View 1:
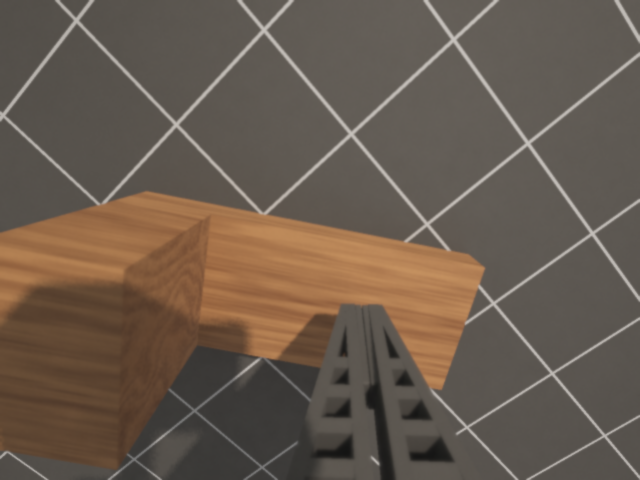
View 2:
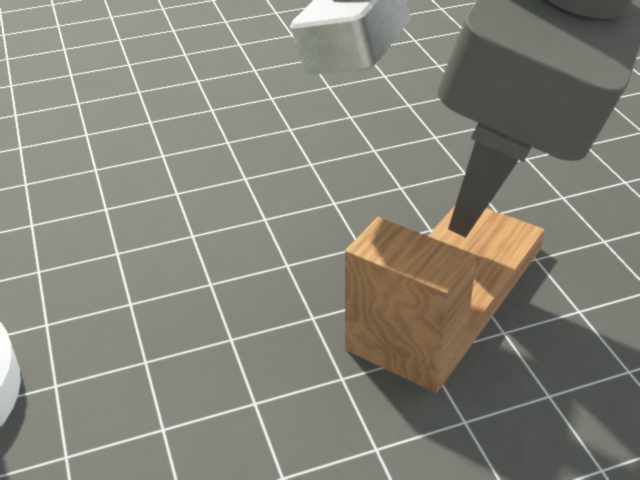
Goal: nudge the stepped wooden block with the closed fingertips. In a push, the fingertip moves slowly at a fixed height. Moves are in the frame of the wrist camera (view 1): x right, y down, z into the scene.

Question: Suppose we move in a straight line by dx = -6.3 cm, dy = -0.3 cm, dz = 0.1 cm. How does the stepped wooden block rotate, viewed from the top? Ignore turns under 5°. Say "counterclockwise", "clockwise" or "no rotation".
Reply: no rotation

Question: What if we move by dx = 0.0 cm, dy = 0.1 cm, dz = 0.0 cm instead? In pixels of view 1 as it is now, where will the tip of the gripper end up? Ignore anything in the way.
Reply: (360, 320)
